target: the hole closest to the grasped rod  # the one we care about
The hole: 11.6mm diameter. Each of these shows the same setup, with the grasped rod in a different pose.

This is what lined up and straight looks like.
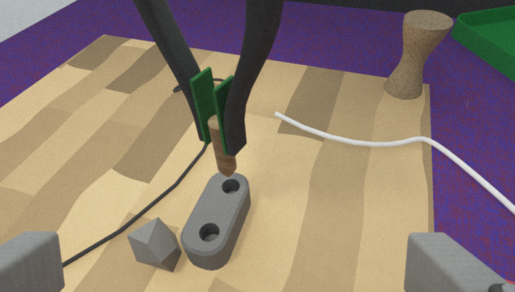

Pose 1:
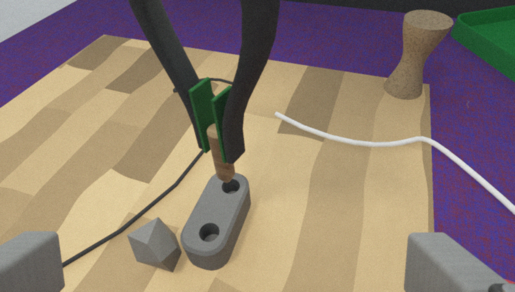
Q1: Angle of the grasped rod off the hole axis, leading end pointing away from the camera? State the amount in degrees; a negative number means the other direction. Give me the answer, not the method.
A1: 1
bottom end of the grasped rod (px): (226, 179)
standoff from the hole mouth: 7.2 mm
